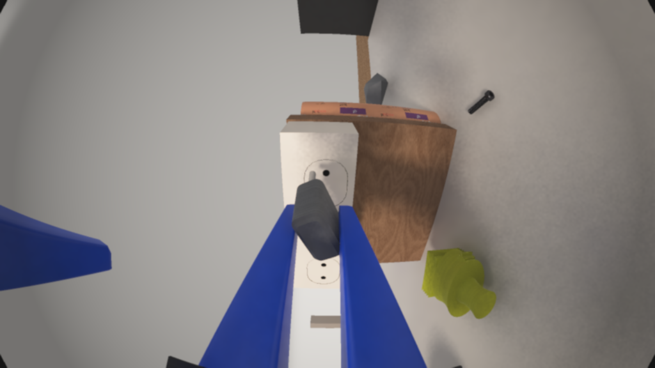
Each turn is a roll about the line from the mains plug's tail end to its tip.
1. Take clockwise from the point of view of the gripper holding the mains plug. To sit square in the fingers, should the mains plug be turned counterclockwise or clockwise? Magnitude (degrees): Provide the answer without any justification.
clockwise, 25°
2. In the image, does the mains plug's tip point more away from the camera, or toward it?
away
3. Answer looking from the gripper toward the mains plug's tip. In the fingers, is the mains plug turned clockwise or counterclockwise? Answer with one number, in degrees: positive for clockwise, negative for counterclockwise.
-25
